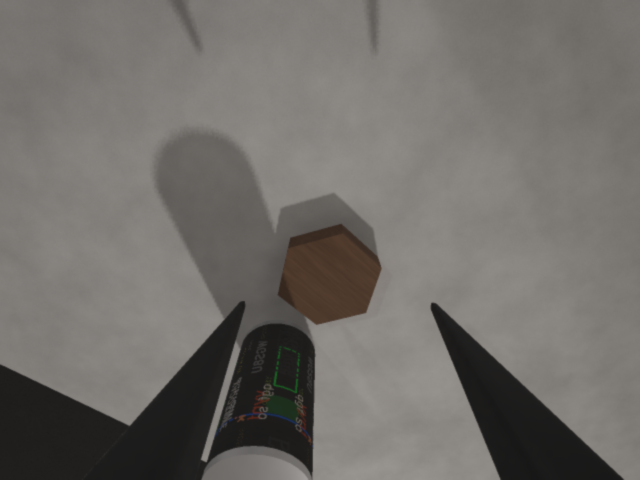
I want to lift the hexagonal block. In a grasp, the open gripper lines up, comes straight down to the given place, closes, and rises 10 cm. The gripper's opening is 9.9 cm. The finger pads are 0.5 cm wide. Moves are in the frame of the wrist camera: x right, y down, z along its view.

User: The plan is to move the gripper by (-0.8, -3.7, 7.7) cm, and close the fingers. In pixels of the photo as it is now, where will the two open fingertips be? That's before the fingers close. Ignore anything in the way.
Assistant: (255, 236) and (388, 237)

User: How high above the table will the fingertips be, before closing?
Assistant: 0.9 cm

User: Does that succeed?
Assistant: No

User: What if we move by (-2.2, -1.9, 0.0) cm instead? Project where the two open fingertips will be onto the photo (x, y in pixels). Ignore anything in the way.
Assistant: (204, 267) and (389, 269)

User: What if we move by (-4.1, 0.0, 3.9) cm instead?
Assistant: (193, 293) and (347, 294)
